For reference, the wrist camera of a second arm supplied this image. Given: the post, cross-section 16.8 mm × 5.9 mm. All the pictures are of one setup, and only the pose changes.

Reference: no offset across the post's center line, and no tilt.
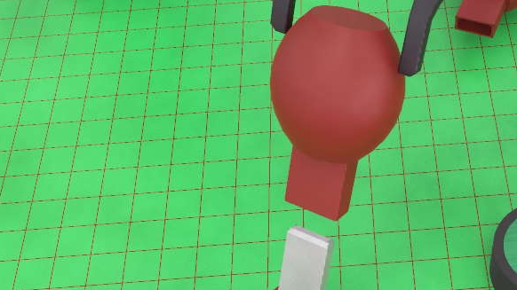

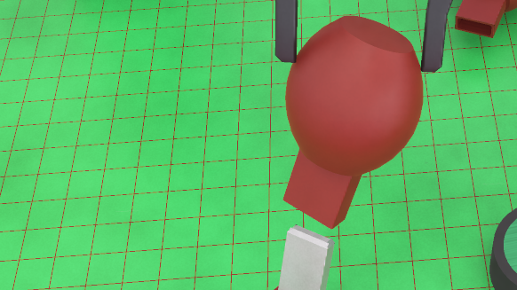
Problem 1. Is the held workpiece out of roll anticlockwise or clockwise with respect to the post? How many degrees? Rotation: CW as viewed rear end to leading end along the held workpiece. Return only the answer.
2 degrees clockwise
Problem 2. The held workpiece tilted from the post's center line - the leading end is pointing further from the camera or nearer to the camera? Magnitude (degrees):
4 degrees further
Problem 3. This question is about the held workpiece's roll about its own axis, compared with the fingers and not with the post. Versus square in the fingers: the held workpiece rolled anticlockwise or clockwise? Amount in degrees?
27 degrees clockwise
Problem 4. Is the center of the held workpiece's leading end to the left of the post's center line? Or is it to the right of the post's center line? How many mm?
0.7 mm left
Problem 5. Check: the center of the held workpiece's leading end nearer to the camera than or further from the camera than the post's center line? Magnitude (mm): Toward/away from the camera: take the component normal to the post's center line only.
1.7 mm nearer
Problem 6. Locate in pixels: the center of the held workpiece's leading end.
(313,209)
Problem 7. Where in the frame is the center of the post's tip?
(311,233)
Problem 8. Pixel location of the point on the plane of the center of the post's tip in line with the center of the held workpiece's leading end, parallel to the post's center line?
(309,235)
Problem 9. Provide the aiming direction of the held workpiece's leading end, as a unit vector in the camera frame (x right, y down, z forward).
[-0.33, 0.79, 0.52]

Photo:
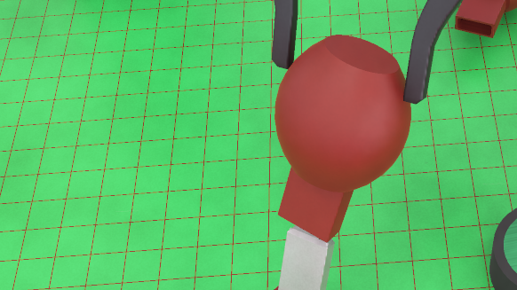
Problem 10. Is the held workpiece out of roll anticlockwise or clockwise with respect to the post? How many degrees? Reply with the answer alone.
0 degrees
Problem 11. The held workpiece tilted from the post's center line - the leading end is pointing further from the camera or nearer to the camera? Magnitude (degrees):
6 degrees further
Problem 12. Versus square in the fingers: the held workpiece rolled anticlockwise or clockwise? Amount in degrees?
1 degree clockwise
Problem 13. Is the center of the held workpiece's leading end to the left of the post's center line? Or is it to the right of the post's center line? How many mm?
1.6 mm left
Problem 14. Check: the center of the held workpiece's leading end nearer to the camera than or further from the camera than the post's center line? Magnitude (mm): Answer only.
0.5 mm nearer
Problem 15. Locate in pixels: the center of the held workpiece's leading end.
(308,223)
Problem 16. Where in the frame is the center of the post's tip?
(311,233)
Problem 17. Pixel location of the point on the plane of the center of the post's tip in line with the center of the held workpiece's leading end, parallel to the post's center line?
(306,233)
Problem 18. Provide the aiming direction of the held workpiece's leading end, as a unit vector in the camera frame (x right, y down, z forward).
[-0.30, 0.77, 0.56]

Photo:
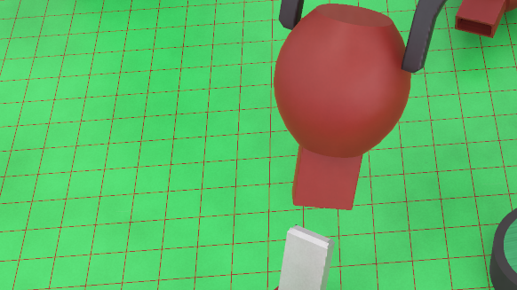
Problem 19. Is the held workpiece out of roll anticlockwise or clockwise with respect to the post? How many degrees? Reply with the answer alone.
34 degrees anticlockwise
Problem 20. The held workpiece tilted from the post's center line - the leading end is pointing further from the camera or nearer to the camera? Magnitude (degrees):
0 degrees
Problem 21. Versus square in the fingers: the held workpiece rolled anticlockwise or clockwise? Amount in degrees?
32 degrees anticlockwise
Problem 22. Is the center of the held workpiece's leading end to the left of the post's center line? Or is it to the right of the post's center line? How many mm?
1.5 mm right
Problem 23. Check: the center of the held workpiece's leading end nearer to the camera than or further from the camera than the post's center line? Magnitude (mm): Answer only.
3.7 mm further
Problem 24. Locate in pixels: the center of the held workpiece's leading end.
(321,201)
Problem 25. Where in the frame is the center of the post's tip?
(311,233)
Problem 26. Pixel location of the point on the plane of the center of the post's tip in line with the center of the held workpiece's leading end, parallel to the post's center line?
(316,229)
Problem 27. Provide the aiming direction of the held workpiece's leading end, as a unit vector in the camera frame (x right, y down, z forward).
[-0.20, 0.85, 0.48]

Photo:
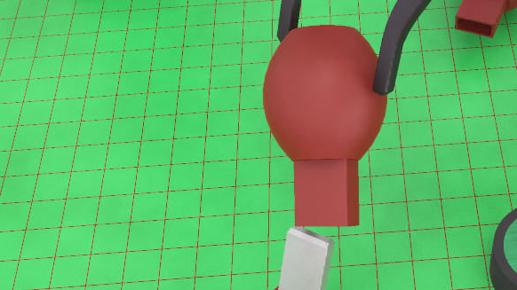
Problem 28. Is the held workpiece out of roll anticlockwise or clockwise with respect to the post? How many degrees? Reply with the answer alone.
2 degrees clockwise
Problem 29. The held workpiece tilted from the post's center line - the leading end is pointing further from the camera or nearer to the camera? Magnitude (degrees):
29 degrees nearer
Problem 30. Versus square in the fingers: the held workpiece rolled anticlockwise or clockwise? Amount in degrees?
11 degrees anticlockwise
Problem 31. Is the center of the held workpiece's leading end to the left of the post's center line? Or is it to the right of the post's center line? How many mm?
4.9 mm right
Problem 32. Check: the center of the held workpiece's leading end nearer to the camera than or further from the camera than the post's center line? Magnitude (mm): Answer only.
3.7 mm nearer
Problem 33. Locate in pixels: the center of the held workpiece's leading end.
(327,226)
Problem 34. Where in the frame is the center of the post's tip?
(311,233)
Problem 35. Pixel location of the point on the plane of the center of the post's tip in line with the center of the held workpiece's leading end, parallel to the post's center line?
(324,241)
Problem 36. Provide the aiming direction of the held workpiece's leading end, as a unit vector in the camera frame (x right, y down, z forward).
[0.02, 1.00, 0.02]

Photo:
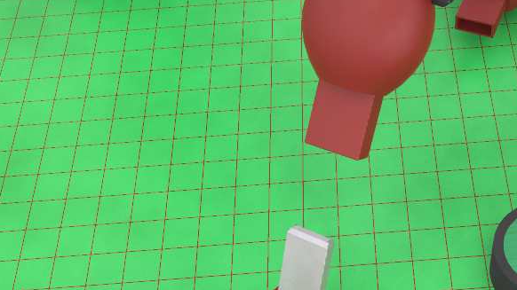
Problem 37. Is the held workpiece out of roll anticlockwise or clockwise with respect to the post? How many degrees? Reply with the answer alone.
1 degree anticlockwise
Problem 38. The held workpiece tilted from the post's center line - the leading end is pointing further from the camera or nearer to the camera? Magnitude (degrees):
13 degrees nearer
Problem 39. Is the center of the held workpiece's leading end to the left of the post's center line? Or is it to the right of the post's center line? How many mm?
3.4 mm right
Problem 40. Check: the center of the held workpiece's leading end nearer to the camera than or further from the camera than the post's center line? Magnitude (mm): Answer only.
6.8 mm further
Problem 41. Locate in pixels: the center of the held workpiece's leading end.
(336,150)
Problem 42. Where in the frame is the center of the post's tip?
(311,233)
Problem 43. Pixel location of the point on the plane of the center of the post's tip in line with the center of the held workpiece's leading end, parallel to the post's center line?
(322,225)
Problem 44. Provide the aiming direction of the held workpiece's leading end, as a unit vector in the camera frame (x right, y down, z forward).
[-0.25, 0.93, 0.27]

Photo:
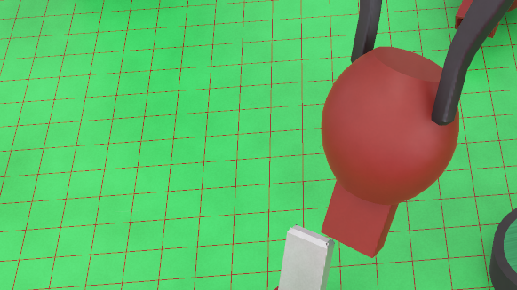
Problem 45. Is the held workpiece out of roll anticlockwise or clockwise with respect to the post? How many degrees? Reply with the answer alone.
1 degree anticlockwise
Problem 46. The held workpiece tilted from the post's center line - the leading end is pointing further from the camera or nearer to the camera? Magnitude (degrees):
2 degrees further
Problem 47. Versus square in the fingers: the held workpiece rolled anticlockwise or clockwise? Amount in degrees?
32 degrees anticlockwise
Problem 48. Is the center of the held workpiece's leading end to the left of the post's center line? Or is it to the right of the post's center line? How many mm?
14.4 mm right
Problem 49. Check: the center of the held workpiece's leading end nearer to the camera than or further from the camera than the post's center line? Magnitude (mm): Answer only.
6.1 mm nearer
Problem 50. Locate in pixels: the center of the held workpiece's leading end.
(351,239)
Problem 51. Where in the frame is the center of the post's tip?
(311,233)
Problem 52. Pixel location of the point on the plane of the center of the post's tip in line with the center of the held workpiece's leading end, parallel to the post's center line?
(349,249)
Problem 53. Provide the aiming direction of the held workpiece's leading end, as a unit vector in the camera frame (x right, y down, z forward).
[-0.29, 0.81, 0.51]

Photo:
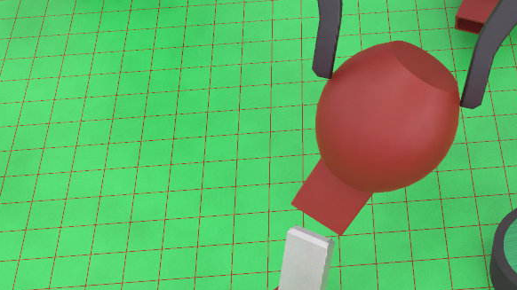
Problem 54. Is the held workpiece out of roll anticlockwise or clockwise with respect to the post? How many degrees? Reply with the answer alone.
14 degrees anticlockwise
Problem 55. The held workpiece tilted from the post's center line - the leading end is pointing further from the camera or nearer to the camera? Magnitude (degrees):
8 degrees further
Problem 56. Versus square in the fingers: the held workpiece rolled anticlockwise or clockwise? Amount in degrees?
8 degrees clockwise
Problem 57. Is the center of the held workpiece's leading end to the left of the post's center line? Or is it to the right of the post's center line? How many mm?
1.5 mm right
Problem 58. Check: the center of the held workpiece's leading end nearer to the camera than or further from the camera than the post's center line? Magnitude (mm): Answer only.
0.7 mm nearer
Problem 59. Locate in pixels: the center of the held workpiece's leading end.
(319,213)
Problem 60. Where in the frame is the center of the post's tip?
(311,233)
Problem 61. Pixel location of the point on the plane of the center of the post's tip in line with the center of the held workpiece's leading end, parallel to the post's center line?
(315,235)
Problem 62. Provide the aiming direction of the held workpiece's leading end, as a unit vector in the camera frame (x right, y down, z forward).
[-0.52, 0.66, 0.53]
